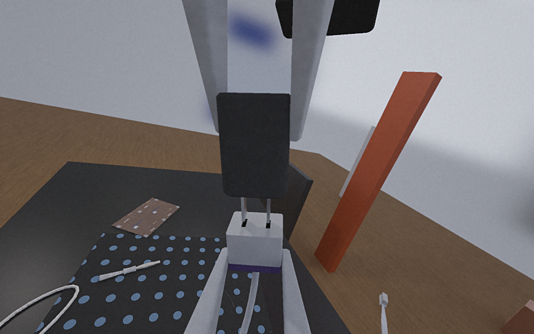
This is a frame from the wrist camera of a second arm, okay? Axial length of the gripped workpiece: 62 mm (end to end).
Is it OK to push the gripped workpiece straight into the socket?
Yes. It's lined up and straight, so push it straight in.

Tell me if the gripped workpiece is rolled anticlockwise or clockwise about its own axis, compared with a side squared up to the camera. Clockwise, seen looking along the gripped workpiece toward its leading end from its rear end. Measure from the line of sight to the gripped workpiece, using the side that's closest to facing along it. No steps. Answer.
Clockwise

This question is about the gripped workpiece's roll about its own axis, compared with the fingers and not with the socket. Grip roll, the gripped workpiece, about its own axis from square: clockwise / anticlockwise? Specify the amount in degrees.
19.4 deg anticlockwise

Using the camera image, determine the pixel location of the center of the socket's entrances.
[256, 223]

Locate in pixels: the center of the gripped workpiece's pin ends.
[256, 219]

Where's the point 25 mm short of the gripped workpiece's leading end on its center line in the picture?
[256, 175]

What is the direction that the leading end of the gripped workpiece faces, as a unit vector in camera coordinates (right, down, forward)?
[-0.02, 0.93, 0.36]

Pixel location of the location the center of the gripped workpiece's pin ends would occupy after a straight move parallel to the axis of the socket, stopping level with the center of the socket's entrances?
[256, 223]

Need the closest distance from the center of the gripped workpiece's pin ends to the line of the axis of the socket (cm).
0.00
